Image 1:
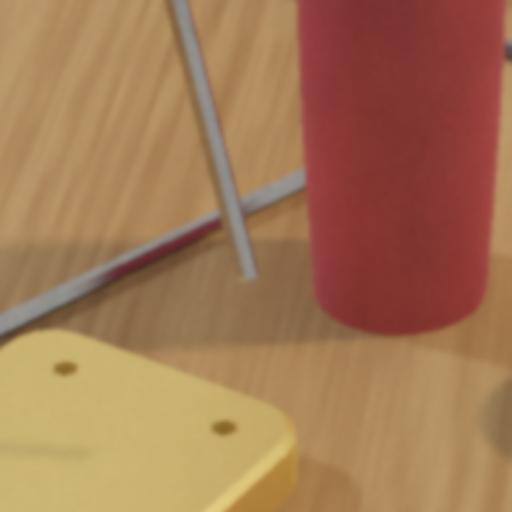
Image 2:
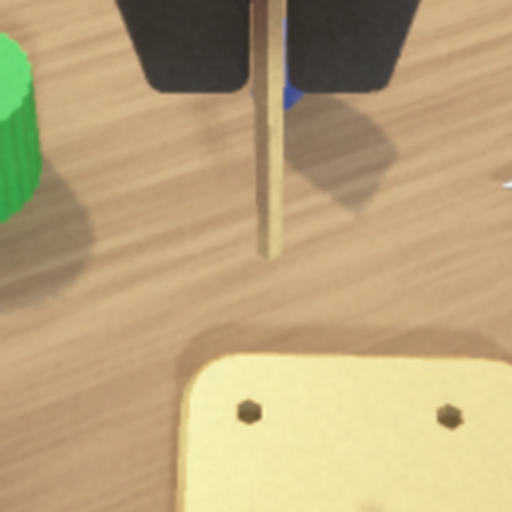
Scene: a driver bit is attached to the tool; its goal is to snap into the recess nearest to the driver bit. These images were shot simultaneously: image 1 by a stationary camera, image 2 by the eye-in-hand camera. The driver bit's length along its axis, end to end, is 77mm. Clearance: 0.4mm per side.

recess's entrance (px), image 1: [224, 427]
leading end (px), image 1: [247, 277]
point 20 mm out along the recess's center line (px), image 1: [219, 306]
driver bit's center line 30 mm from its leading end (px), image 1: [192, 62]
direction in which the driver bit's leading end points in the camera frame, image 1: [0.26, 0.86, 0.43]
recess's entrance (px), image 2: [249, 412]
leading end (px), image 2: [269, 248]
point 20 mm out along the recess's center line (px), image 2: [255, 324]
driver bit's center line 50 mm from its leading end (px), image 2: [268, 39]
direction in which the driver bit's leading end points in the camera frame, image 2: [0.02, 0.54, 0.84]
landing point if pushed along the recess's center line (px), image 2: [259, 373]
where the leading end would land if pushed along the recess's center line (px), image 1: [253, 446]
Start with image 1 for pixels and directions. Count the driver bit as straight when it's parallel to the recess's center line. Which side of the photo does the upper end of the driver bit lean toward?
The left.
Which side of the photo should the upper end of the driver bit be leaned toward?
The right.
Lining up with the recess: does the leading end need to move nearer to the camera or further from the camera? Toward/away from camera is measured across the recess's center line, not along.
further
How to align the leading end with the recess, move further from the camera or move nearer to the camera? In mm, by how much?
further, 5 mm
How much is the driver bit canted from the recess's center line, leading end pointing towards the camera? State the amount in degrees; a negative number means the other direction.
13
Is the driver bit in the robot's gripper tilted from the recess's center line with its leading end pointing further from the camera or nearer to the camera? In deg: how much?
nearer, 13°
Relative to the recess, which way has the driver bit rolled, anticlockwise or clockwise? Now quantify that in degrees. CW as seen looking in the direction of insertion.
Can't tell exactly from this view: somewhere between 19° clockwise and 12° anticlockwise. I'd look again from closer, or from another side.
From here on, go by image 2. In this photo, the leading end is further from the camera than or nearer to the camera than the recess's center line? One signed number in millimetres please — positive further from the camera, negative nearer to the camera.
6
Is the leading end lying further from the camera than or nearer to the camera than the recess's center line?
further
